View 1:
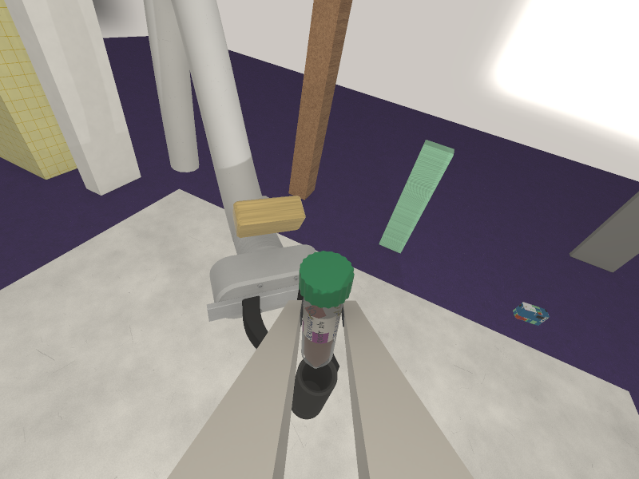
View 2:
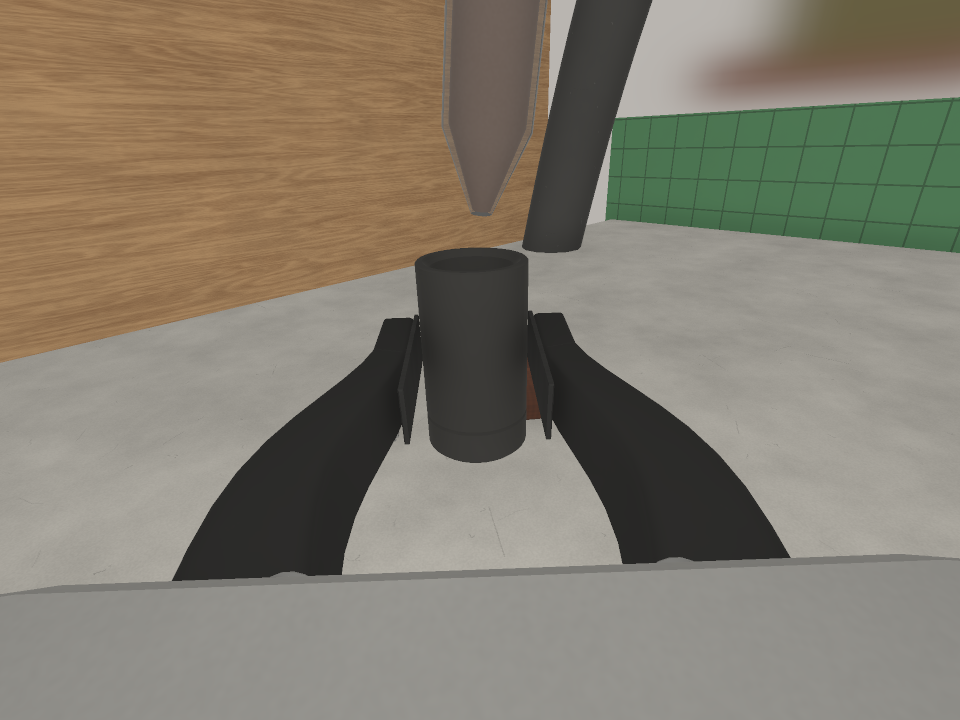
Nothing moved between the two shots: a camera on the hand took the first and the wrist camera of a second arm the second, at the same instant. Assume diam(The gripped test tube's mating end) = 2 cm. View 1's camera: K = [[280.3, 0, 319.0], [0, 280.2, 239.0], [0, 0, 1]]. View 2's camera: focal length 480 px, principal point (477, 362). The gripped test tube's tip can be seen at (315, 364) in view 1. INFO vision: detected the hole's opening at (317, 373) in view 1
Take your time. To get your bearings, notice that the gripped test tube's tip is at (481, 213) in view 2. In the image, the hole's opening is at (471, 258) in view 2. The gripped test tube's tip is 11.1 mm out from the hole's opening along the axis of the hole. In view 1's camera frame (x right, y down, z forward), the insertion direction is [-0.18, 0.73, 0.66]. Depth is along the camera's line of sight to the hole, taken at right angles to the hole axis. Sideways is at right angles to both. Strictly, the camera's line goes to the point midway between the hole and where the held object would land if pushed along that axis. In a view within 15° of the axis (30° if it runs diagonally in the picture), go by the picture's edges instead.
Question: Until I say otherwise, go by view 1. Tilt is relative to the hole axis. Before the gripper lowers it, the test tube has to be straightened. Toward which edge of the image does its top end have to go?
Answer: Right
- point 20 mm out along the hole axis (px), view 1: (323, 360)
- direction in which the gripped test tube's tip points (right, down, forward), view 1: [-0.06, 0.76, 0.65]
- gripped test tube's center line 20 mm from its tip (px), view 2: (487, 119)
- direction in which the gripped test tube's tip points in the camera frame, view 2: [-0.07, 0.87, 0.48]
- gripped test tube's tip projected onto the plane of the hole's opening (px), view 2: (482, 260)
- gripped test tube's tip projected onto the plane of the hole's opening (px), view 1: (312, 371)
